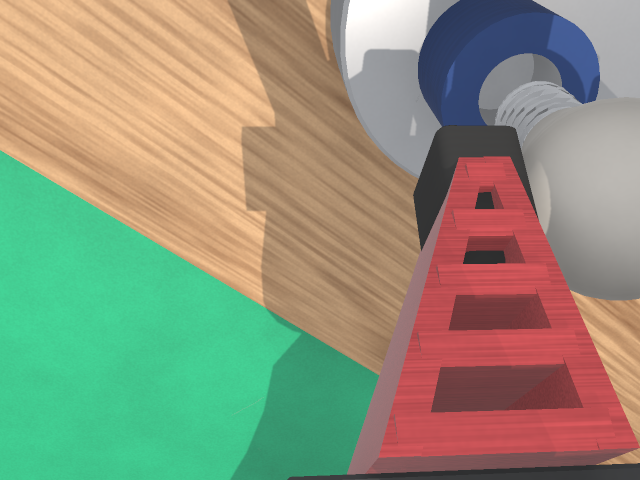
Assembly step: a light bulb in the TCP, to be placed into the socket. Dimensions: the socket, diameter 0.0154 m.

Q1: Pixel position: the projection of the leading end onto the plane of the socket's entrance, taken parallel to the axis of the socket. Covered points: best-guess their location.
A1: (518, 103)
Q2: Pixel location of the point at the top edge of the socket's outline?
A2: (527, 53)
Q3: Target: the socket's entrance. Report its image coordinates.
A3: (520, 95)
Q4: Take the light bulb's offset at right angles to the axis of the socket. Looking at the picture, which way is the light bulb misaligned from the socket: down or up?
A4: Down
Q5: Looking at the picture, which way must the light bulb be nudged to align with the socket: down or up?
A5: Up
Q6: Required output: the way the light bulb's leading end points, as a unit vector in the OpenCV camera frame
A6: [-0.07, -0.53, 0.85]
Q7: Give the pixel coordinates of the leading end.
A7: (532, 117)
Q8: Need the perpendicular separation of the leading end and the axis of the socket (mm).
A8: 2 mm
